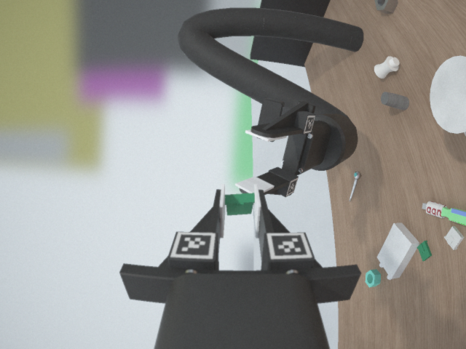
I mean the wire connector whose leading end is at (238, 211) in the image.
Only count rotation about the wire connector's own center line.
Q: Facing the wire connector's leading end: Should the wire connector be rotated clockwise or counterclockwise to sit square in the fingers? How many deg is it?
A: Counterclockwise, 5 deg
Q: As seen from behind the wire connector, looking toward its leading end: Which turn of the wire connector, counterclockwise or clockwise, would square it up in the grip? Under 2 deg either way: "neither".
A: Clockwise
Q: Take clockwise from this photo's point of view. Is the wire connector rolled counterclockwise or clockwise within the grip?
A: Counterclockwise
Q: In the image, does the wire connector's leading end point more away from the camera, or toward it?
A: Away
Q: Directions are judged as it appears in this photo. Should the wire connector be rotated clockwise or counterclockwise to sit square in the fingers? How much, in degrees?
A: Clockwise, 5 deg
